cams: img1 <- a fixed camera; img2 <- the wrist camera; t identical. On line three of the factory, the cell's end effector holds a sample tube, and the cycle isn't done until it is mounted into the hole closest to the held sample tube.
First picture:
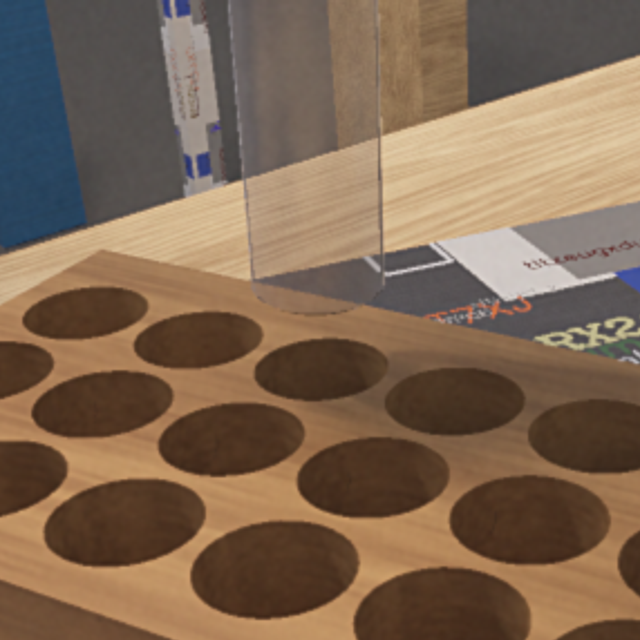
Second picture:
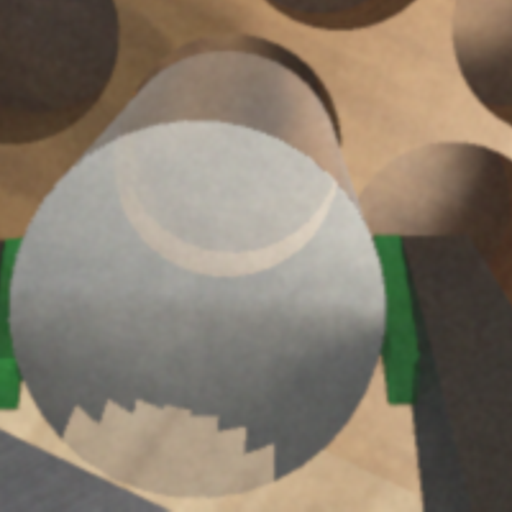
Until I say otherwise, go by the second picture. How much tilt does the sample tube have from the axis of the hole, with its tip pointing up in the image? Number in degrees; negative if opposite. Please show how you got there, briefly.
Tip at [226, 162]
50 mm back along its center line: [212, 230]
If it were straight, that would be at [233, 243]
The difference has a component of 12.4 px up in the image
At about 11.43 px/mm, that's 12.4 / 11.43 = 1.1 mm
Its back end leans asin(1.1 / 50) = 1° that way, so its tip points down in the image
Answer: -1

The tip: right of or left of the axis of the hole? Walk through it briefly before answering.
Tip at [226, 162], hole at [232, 143]
Gap along the axis ≈ 17.7 mm
Pushed straight in, it lands at [224, 142]
Its miss has a component of 7.6 px left
Scale that way ≈ 8.0 px/mm
Offset = 7.6 / 8.0 = 1.0 mm
Answer: Left
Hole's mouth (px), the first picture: [321, 368]
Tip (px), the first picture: [318, 288]
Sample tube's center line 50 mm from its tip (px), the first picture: [304, 27]
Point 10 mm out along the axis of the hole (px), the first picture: [317, 323]
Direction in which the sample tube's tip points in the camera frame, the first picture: [-0.01, 0.81, 0.59]
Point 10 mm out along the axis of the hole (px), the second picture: [233, 154]
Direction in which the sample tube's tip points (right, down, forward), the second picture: [0.01, 0.02, 1.00]
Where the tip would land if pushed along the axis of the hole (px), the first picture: [325, 368]

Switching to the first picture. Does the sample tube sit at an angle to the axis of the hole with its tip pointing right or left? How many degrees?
Left, 2°

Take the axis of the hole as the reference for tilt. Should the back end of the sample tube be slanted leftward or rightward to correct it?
It should be slanted leftward.
